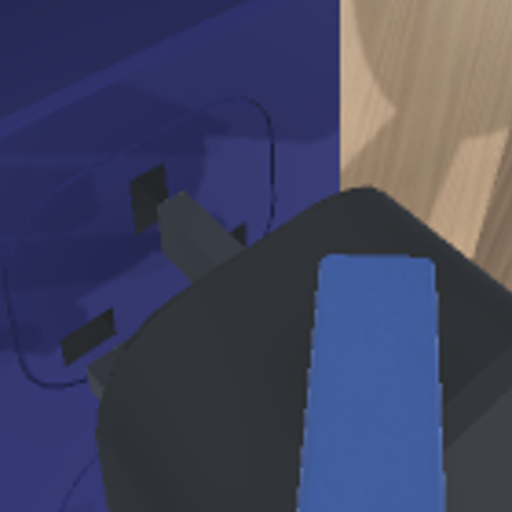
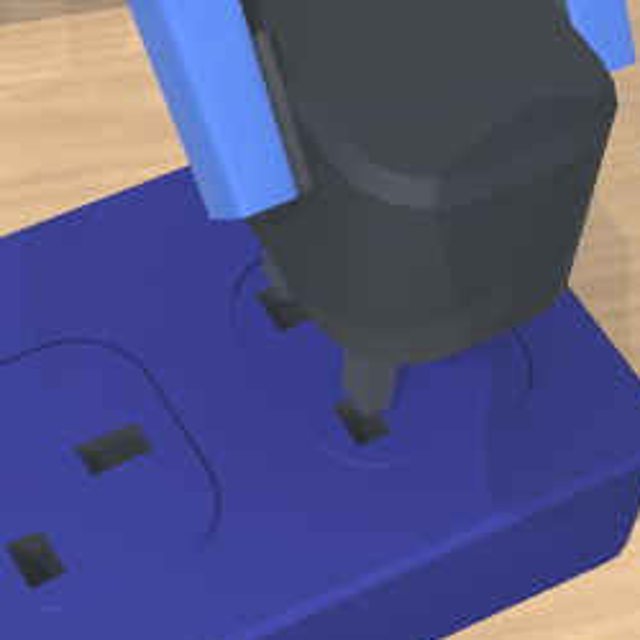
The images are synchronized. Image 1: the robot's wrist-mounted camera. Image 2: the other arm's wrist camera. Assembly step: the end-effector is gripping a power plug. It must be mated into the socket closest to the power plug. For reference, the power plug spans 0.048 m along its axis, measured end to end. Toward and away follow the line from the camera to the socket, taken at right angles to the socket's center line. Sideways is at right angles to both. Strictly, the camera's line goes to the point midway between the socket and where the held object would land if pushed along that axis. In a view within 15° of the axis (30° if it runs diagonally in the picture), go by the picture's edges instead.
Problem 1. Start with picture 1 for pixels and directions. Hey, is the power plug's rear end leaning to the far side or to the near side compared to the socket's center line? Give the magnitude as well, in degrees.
0 degrees
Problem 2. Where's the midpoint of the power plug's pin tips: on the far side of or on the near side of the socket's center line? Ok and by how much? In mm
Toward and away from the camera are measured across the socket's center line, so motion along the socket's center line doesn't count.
0.0 mm
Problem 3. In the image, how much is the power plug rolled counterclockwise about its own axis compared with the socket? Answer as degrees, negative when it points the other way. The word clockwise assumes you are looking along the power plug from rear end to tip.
0
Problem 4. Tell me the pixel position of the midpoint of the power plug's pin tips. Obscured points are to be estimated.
(175, 261)
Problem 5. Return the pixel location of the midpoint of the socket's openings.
(154, 240)
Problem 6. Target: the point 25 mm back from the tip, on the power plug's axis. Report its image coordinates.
(297, 388)
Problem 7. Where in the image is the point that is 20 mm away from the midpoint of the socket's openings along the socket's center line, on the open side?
(245, 334)
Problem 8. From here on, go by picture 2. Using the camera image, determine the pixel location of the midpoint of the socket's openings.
(381, 336)
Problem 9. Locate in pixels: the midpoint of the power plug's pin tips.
(384, 314)
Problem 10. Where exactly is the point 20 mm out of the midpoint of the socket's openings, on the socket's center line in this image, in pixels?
(397, 238)
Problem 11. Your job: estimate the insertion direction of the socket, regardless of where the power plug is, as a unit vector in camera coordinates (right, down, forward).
[-0.02, 0.44, 0.90]
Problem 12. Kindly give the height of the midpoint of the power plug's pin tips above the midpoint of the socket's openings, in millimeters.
4.8 mm
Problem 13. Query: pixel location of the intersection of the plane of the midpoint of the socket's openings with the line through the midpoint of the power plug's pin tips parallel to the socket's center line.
(381, 337)
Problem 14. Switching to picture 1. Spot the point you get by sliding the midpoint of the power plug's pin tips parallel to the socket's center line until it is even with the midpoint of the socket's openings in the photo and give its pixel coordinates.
(154, 240)
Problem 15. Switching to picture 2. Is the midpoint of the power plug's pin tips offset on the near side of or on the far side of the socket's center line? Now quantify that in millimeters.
0.0 mm
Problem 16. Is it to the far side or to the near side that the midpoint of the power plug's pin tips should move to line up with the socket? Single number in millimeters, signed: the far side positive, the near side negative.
0.0
